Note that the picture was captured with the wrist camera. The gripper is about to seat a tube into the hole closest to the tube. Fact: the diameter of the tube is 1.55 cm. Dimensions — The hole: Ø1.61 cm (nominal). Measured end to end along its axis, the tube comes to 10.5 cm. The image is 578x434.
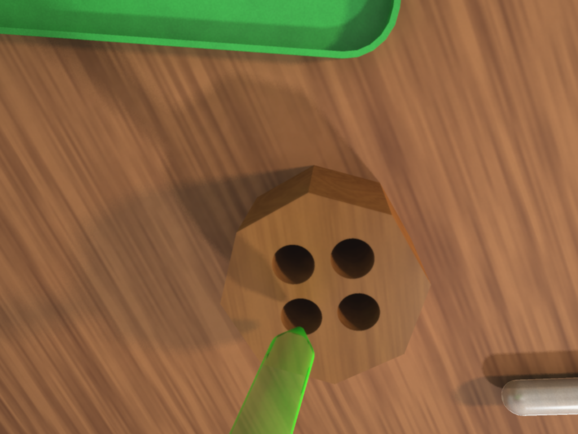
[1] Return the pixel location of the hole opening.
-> [301, 317]
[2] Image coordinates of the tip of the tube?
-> [299, 331]
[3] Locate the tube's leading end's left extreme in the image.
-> [294, 330]
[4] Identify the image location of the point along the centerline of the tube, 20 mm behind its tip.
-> [287, 362]
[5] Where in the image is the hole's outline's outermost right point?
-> [322, 320]
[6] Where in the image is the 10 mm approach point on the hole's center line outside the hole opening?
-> [299, 330]
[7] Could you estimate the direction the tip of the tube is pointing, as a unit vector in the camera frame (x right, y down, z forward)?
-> [0.22, -0.29, 0.93]
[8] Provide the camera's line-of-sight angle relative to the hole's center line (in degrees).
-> 30
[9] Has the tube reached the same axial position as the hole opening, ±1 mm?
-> no
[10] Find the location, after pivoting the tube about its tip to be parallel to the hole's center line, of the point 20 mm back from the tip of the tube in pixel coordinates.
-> [295, 363]
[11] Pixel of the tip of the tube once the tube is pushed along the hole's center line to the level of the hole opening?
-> [301, 317]
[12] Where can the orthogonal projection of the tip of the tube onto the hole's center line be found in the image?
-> [299, 331]
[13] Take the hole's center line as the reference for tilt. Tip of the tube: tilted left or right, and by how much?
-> Right by 7°
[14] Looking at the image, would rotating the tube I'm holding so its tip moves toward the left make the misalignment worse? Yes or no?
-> No
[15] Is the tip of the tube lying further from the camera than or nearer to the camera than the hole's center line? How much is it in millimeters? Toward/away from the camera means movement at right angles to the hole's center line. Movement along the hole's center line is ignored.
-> 0 mm
